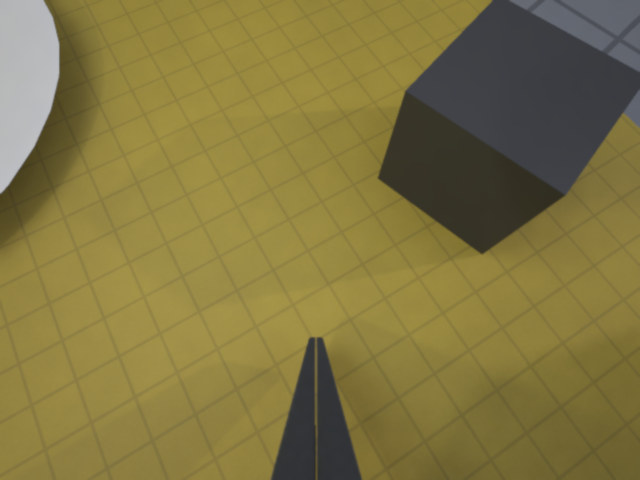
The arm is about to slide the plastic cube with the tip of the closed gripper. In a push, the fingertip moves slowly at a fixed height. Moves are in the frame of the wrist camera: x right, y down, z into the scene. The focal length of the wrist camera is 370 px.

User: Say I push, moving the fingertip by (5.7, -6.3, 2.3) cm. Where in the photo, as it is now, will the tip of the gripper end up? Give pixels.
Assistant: (471, 160)

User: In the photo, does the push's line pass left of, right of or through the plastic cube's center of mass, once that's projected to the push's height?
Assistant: Through it

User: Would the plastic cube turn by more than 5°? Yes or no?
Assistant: No
